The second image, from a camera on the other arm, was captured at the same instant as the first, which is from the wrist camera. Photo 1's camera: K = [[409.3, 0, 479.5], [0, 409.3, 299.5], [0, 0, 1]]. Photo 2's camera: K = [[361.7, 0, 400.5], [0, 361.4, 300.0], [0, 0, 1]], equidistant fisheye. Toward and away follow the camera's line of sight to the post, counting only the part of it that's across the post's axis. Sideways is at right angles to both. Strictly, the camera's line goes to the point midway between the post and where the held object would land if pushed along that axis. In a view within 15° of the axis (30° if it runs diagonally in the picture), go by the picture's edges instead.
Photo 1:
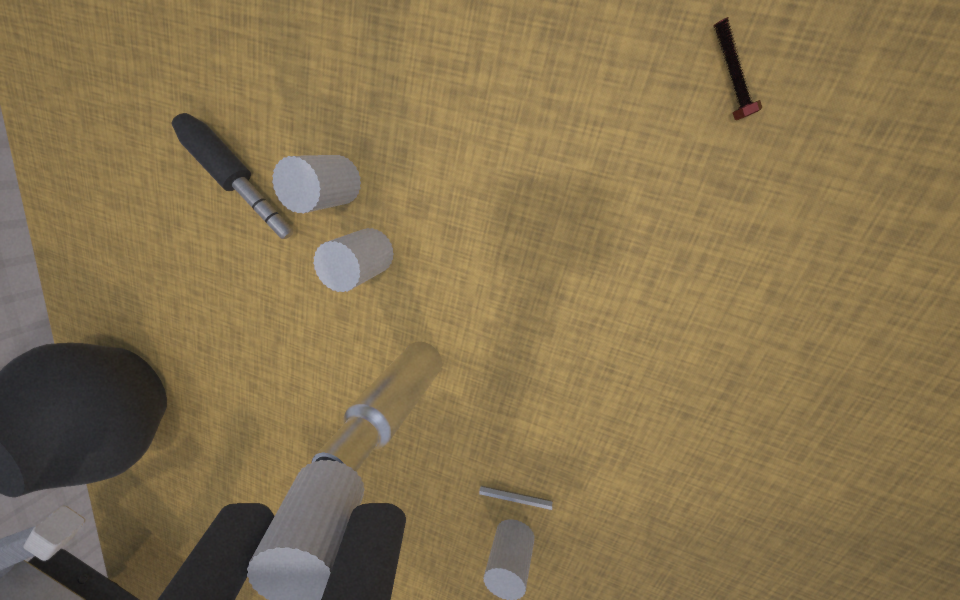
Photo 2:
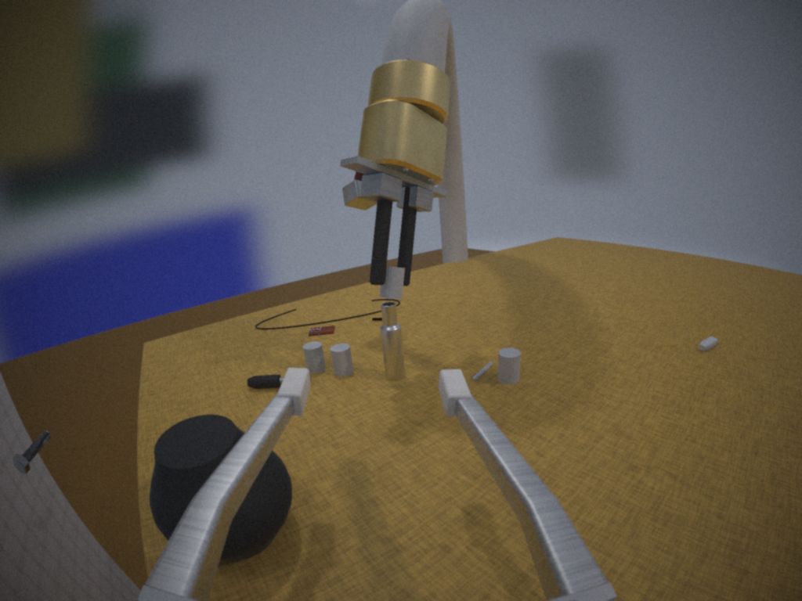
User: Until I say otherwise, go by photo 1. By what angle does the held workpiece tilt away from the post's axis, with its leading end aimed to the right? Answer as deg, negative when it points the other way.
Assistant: -13
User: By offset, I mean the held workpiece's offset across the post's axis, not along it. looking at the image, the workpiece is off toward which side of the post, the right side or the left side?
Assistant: the right side
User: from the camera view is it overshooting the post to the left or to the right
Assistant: to the right
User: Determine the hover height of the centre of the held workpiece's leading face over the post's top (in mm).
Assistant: 5
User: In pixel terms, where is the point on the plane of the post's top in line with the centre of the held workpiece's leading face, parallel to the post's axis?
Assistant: (340, 474)
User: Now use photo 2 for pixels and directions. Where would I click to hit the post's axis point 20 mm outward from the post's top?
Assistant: (386, 281)
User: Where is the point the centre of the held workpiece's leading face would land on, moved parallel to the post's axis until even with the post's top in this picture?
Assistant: (391, 302)
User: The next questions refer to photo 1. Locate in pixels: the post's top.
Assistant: (329, 471)
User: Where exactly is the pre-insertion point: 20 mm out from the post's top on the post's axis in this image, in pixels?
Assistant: (281, 528)
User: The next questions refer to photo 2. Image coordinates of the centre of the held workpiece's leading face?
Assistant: (390, 297)
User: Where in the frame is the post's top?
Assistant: (388, 304)
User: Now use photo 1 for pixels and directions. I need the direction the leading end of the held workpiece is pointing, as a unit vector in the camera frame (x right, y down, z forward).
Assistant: [0.00, -0.36, 0.93]
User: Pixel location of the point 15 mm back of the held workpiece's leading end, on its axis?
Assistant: (309, 534)
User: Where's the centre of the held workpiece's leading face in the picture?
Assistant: (330, 486)
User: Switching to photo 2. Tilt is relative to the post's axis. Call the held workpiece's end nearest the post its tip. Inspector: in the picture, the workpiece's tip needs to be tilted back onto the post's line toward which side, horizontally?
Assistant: Right
